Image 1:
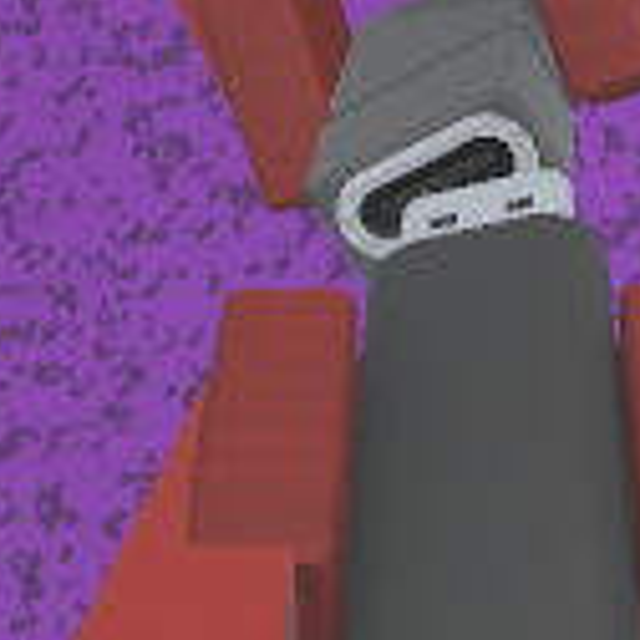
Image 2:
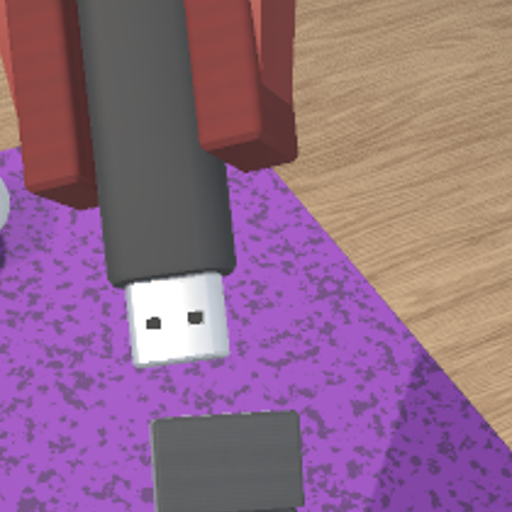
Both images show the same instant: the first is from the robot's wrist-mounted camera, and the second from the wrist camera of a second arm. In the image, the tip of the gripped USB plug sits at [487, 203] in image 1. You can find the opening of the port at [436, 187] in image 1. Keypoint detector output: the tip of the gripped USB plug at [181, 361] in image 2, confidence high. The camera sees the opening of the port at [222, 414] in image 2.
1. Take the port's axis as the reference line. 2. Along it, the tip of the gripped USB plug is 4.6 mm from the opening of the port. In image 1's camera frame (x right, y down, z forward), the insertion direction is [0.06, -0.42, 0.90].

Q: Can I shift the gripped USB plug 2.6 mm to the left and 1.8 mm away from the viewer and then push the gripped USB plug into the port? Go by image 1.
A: No. Swing the gripped USB plug's rear end 4 deg to the left, pivoting on its tip. Twist it 16 deg anticlockwise, as seen from its rear end. Then make that move, and slide it straight in.
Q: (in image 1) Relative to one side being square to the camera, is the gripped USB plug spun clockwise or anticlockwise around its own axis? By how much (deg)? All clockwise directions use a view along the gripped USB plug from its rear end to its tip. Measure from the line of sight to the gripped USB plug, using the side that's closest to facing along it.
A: Anticlockwise, 14 deg
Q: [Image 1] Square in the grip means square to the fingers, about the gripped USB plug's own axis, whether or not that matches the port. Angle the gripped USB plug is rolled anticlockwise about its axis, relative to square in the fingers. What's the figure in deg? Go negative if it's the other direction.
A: 14
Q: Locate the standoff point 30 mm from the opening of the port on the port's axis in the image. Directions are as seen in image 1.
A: [373, 510]
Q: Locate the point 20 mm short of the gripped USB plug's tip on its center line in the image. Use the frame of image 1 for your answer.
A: [489, 429]
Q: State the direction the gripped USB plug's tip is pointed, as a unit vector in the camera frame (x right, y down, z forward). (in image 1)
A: [0.00, -0.46, 0.89]
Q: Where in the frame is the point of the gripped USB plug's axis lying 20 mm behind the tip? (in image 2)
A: [156, 125]
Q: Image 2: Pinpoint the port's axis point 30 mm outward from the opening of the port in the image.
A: [199, 52]
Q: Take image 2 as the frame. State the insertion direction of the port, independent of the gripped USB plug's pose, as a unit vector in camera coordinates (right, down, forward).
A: [0.06, 1.00, 0.06]
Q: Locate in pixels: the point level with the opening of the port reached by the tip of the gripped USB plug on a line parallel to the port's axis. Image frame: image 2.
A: [185, 416]
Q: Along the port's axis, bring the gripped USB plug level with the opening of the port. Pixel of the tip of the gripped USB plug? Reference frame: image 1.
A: [492, 164]
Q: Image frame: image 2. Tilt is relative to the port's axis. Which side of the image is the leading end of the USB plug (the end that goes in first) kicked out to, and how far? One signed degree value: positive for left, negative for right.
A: -3°
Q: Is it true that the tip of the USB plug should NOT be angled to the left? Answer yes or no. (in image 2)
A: no
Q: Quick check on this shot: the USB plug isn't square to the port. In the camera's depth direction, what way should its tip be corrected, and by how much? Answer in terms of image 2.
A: Away from the camera, 4°
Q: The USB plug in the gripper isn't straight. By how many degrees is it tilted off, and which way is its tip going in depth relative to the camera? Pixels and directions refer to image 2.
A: 4°, tip toward the camera
